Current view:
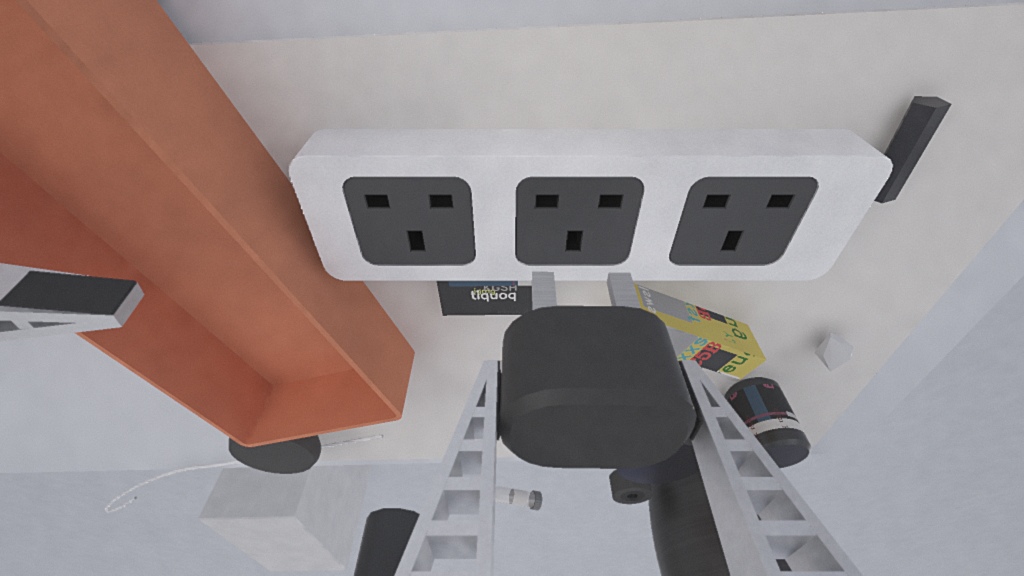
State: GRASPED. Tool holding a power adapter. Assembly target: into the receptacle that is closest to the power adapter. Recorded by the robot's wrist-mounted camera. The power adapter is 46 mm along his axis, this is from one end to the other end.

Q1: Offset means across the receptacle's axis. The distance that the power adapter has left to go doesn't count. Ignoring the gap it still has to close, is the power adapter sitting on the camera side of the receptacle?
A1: No
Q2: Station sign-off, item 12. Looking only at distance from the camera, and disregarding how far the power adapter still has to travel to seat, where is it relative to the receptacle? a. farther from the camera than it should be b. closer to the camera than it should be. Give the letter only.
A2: a
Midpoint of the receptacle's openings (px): (576,224)
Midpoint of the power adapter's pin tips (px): (577,299)
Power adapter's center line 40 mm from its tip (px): (593,414)
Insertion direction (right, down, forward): [0.00, -0.68, 0.74]
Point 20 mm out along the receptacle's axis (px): (582,259)
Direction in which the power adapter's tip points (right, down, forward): [0.01, -0.67, 0.75]
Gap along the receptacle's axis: 35.1 mm
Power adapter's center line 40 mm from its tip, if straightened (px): (595,416)
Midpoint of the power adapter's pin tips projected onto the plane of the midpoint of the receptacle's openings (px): (566,232)
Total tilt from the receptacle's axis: 1°
